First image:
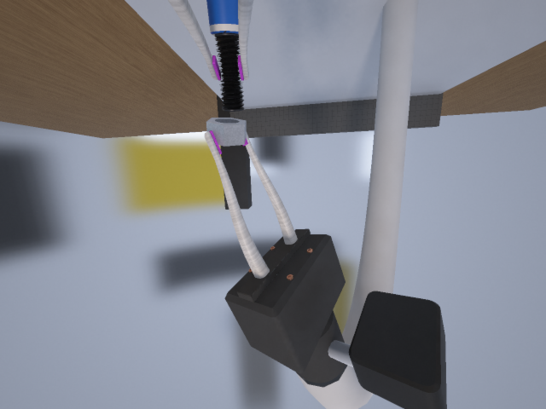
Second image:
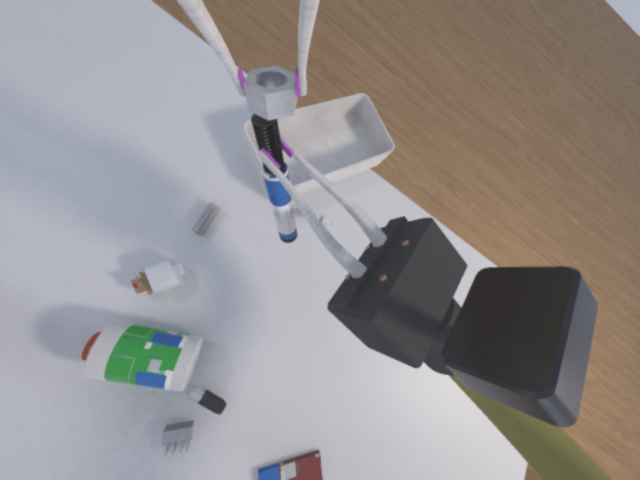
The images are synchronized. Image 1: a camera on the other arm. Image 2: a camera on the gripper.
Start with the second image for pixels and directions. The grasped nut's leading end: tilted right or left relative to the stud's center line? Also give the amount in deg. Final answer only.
left, 4°
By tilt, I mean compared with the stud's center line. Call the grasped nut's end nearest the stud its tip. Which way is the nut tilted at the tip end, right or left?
Left
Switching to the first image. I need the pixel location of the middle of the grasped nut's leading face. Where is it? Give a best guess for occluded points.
(227, 120)
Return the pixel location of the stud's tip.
(233, 109)
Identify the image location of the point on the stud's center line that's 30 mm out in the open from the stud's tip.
(236, 151)
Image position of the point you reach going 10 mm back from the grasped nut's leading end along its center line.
(227, 135)
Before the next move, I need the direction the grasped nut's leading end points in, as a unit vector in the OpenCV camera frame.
[0.07, -0.84, -0.54]
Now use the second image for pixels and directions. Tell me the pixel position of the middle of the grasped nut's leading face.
(273, 105)
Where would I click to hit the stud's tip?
(263, 116)
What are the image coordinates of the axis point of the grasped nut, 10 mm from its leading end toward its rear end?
(271, 86)
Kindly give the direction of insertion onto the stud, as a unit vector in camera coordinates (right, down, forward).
[0.03, 0.47, 0.88]
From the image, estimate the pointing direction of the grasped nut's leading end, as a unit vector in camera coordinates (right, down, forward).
[-0.04, 0.50, 0.86]
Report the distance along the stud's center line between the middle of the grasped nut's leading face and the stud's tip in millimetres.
6.3 mm
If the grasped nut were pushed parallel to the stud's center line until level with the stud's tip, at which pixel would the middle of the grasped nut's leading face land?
(275, 116)
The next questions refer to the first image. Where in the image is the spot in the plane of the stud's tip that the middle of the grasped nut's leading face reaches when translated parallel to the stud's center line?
(226, 110)
